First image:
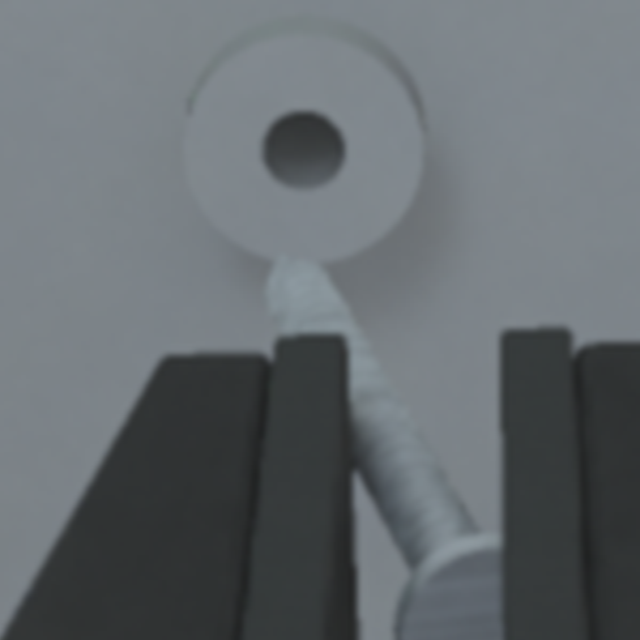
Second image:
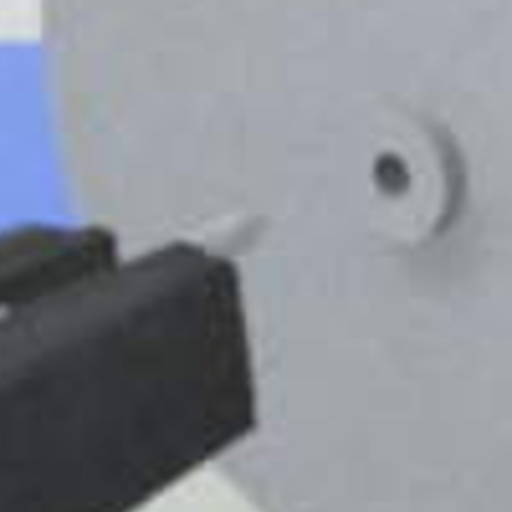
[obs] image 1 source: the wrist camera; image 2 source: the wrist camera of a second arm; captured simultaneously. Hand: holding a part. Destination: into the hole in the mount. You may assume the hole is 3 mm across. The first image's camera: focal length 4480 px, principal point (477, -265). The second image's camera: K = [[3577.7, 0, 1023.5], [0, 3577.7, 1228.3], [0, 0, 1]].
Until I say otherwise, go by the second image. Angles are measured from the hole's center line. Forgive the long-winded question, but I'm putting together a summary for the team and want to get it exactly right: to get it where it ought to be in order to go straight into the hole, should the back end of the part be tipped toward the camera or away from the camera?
Away
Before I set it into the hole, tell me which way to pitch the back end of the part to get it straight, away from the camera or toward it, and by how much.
Away from the camera by 12°
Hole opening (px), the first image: (303, 150)
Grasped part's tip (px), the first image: (280, 260)
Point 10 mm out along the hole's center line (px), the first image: (292, 241)
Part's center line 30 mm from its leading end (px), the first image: (480, 614)
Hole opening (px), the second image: (391, 176)
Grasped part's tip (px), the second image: (269, 217)
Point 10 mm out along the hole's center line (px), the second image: (291, 210)
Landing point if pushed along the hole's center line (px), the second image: (387, 176)
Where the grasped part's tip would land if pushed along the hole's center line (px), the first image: (294, 152)
